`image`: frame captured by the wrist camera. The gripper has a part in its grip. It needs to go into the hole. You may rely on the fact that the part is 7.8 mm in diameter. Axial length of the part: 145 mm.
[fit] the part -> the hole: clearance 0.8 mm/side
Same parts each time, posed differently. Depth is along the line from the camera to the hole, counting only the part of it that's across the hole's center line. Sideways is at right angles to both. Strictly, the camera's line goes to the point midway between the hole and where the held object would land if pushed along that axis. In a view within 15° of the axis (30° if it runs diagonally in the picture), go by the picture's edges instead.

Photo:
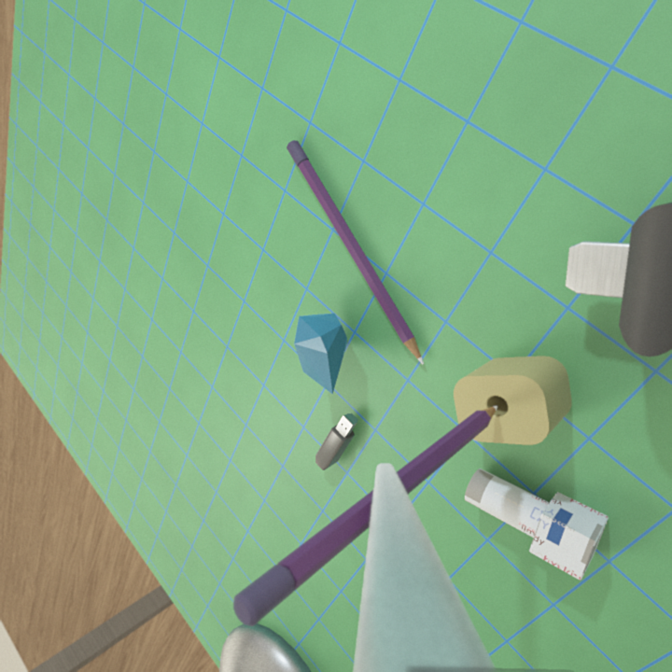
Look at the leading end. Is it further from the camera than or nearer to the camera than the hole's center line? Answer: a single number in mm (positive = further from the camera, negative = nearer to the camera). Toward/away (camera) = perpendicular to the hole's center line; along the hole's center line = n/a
0.0
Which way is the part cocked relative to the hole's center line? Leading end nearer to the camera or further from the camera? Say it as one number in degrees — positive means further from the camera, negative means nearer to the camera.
0
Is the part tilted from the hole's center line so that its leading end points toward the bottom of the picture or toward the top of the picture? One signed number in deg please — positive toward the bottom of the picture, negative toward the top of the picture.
0
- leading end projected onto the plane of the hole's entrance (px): (497, 406)

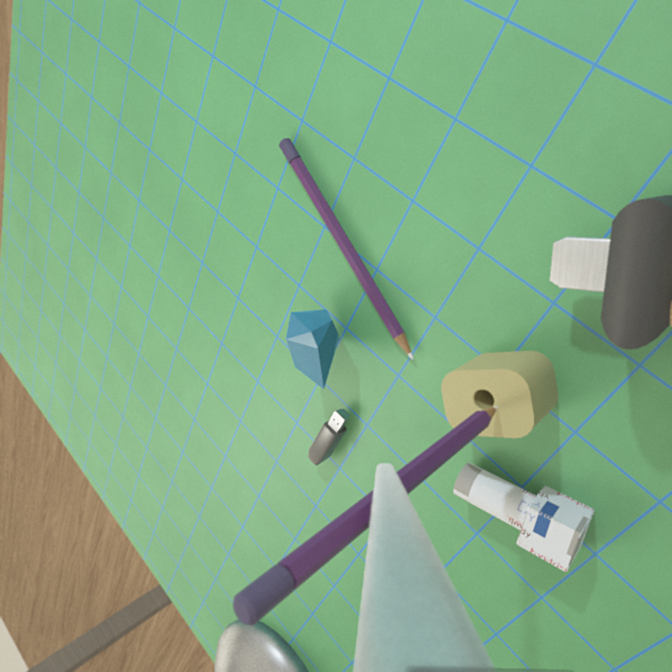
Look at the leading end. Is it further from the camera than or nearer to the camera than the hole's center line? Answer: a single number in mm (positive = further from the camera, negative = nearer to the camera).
-3.0
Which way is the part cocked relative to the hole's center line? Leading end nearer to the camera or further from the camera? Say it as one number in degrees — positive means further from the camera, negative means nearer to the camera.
0
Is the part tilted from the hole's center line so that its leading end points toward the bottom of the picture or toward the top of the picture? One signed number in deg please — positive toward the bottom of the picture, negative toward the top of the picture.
0
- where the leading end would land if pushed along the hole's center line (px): (497, 406)
